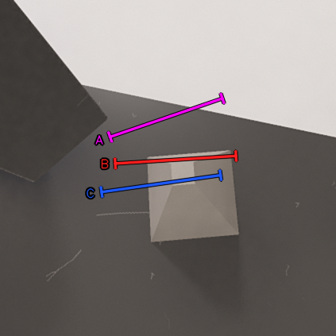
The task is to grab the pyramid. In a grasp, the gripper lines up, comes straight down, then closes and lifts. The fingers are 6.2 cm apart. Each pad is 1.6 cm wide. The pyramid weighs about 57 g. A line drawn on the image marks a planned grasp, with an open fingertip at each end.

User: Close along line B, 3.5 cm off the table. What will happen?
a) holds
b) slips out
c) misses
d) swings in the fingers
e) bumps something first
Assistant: a
